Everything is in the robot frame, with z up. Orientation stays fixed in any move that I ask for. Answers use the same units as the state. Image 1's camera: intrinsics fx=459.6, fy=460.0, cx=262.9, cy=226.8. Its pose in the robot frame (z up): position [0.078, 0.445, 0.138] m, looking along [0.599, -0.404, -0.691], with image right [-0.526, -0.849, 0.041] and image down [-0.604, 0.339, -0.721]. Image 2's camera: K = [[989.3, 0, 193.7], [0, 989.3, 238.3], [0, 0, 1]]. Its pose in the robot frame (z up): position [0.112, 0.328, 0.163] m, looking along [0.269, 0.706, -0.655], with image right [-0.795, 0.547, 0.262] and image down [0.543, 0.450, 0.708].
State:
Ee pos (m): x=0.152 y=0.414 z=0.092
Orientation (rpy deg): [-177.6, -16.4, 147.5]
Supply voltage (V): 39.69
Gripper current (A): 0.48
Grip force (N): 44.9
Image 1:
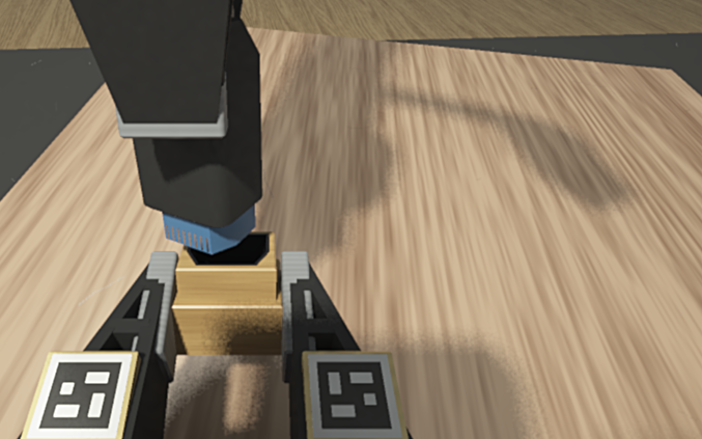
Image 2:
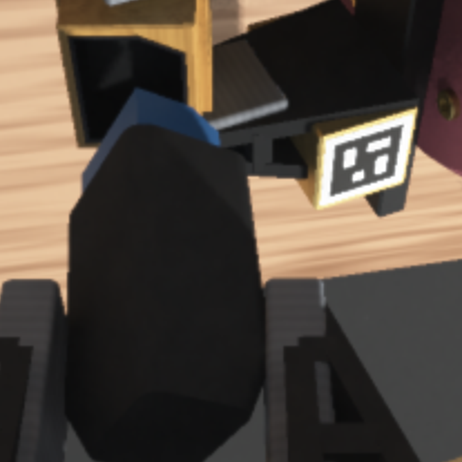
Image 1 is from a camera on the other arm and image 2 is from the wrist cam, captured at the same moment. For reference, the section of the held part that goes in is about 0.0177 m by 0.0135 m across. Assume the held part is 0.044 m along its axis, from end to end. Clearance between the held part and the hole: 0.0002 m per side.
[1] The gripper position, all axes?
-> x=0.152 y=0.414 z=0.092

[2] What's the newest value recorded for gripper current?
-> 0.48 A

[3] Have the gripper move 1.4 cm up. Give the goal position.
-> x=0.152 y=0.414 z=0.106
